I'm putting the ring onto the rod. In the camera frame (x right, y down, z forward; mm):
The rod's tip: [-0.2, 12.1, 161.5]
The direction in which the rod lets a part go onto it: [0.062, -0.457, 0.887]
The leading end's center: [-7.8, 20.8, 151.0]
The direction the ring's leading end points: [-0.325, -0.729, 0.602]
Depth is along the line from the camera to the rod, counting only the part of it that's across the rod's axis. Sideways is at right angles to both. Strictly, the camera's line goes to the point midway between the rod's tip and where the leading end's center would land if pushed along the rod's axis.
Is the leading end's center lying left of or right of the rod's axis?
Left

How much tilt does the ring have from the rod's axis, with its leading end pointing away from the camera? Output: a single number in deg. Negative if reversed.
-20

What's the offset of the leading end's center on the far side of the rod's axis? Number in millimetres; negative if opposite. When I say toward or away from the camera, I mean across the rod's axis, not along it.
4

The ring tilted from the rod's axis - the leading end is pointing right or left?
Left
